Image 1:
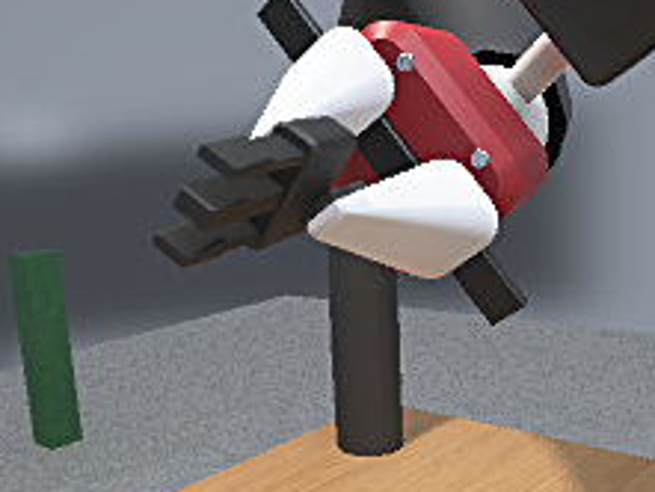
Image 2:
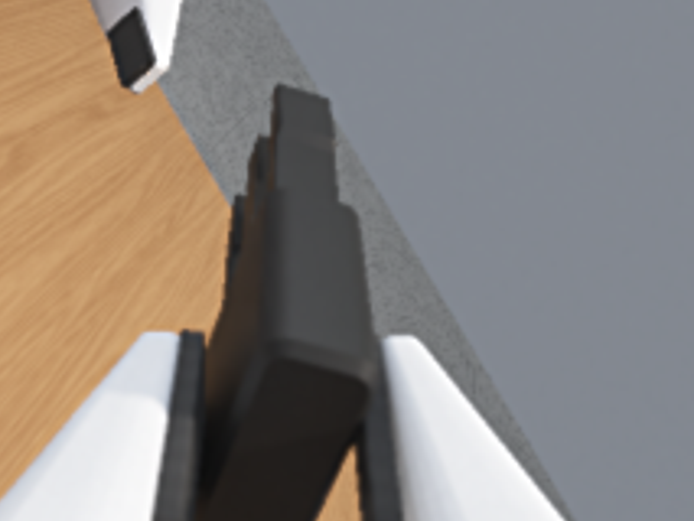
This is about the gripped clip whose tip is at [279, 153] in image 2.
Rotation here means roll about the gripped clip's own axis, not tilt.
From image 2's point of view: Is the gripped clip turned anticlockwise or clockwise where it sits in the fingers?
Clockwise
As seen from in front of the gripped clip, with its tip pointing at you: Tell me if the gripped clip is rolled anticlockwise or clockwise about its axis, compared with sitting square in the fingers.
Anticlockwise
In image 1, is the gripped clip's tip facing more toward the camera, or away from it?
Toward
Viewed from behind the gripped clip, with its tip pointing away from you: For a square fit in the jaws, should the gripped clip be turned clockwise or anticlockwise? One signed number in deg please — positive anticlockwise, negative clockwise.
17.7
